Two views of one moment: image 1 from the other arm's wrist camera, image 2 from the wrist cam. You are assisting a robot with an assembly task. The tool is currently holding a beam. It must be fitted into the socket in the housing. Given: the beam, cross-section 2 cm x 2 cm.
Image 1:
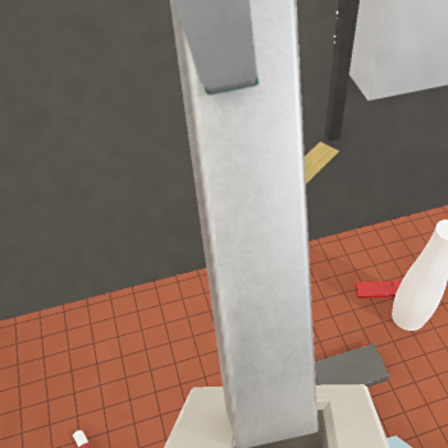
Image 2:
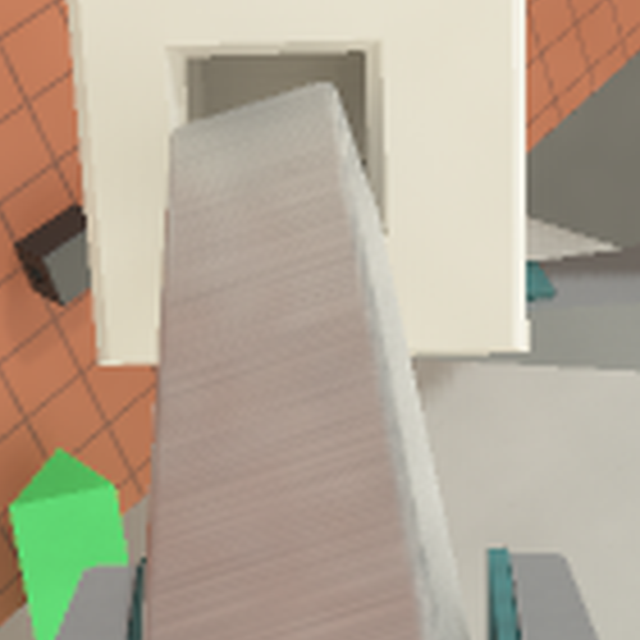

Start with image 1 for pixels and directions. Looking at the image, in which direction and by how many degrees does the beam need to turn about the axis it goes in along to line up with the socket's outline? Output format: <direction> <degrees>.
clockwise 15
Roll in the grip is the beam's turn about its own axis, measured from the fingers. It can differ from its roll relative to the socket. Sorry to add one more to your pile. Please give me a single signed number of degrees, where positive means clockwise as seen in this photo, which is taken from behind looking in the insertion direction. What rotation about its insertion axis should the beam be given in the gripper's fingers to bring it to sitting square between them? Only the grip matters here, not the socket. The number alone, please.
15
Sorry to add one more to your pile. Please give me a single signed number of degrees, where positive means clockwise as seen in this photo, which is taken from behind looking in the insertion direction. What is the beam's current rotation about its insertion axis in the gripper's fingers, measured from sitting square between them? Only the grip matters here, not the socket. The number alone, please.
-15
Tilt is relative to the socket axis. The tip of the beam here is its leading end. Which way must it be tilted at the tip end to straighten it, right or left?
left
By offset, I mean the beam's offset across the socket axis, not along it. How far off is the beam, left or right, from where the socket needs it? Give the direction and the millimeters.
3.8 mm left
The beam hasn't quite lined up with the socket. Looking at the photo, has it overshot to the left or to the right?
It has overshot to the left.
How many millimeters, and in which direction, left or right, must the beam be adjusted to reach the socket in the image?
3.8 mm, right
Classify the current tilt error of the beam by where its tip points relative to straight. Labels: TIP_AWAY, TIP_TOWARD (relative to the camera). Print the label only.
TIP_AWAY
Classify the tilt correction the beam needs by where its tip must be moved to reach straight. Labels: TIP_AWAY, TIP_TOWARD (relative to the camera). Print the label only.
TIP_TOWARD
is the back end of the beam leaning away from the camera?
no
